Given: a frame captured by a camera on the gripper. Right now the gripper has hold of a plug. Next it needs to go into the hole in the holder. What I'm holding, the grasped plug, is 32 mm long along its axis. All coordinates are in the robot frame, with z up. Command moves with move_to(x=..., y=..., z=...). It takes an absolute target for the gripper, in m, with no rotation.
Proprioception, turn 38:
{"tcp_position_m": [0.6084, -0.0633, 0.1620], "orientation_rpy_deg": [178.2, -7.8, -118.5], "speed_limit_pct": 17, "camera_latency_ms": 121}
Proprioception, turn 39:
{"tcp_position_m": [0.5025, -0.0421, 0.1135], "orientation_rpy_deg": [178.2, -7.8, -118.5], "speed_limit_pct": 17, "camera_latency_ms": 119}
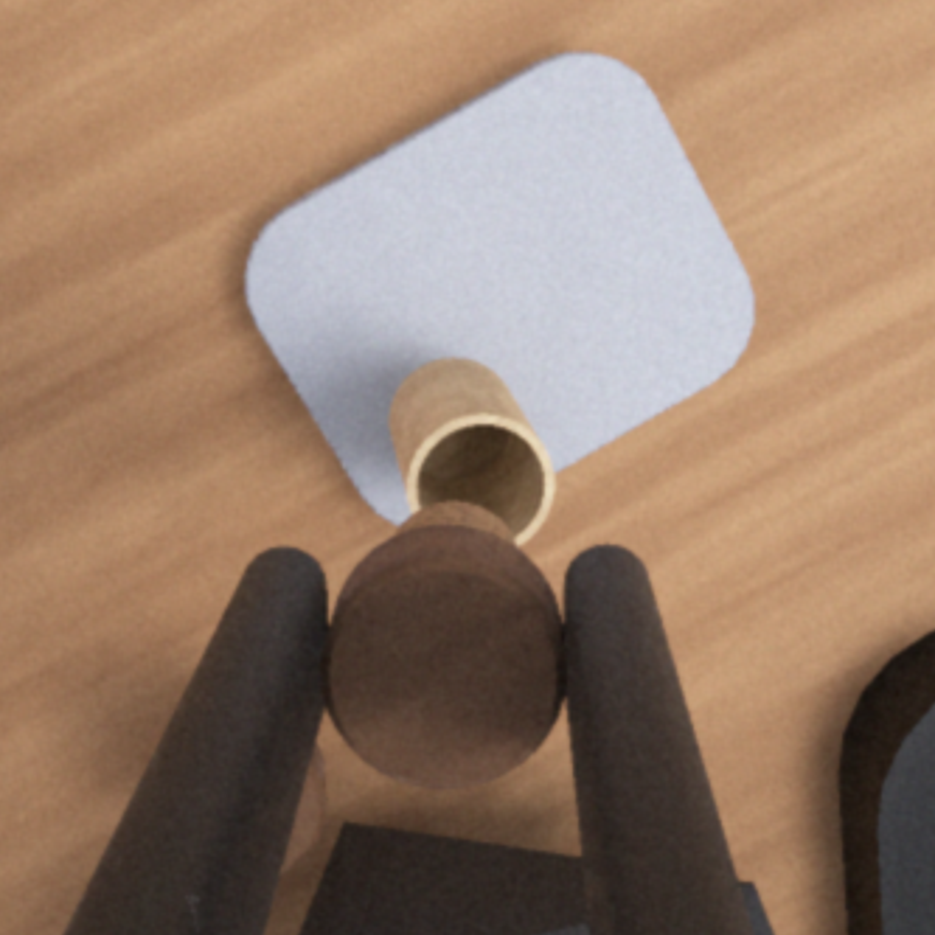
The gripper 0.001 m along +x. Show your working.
Now at [0.5025, -0.0421, 0.1135]
Move by [0.0010, 0.0000, 0.0000]
x: 0.5025 + 0.0010 = 0.5035
y: -0.0421 + 0.0000 = -0.0421
z: 0.1135 + 0.0000 = 0.1135
Final answer: move_to(x=0.5035, y=-0.0421, z=0.1135)
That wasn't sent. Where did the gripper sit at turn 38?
[0.6084, -0.0633, 0.1620]
